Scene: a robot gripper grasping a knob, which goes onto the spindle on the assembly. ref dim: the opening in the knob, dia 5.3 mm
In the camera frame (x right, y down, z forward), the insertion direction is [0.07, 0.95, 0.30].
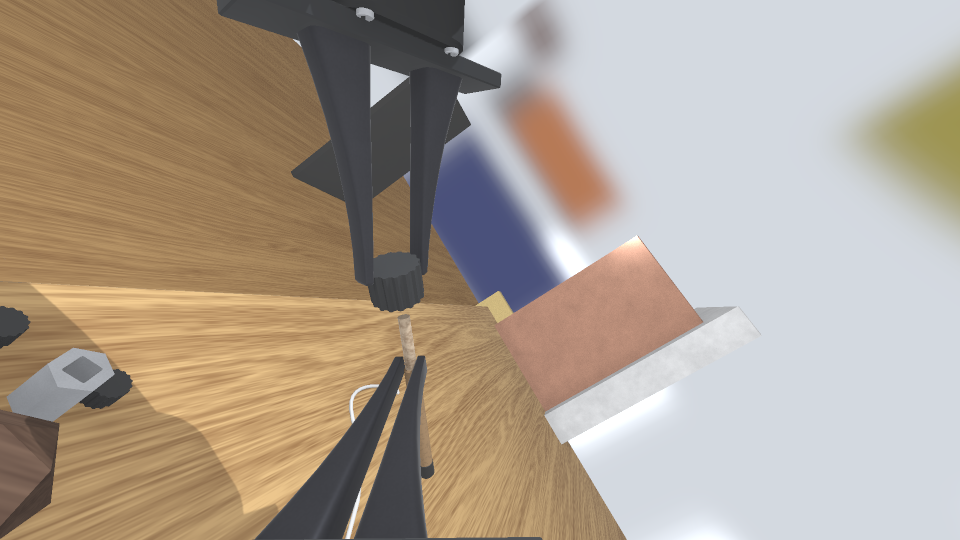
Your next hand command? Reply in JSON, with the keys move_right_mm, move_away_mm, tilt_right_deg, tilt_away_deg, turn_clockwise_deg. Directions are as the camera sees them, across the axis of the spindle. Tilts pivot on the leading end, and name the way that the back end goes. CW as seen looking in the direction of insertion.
{"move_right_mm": 0.9, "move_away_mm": -1.5, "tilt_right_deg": 1, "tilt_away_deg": 13, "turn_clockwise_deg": 0}
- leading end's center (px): (398, 296)
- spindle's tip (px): (403, 316)
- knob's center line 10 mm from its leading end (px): (394, 275)
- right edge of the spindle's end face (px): (409, 315)
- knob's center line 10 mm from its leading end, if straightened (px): (394, 273)
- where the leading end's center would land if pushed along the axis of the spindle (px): (401, 315)
